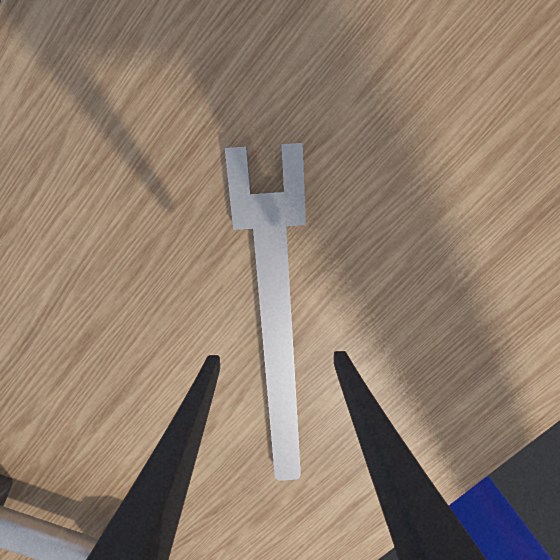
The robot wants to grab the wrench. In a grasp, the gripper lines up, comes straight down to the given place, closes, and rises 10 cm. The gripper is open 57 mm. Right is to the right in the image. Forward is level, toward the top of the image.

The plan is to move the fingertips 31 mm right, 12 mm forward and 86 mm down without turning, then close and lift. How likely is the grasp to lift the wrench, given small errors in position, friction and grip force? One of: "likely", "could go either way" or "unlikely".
unlikely

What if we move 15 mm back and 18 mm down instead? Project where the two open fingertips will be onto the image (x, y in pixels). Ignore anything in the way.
(226, 368) and (326, 365)

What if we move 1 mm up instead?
(219, 362) and (333, 358)

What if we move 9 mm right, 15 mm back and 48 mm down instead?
(246, 344) and (331, 341)

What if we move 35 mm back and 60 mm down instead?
(236, 362) and (315, 359)

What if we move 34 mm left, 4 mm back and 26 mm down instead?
(169, 344) and (267, 341)

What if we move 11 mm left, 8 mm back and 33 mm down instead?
(211, 345) and (304, 342)

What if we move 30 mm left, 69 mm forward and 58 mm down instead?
(181, 214) and (273, 211)

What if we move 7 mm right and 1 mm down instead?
(234, 360) and (346, 356)
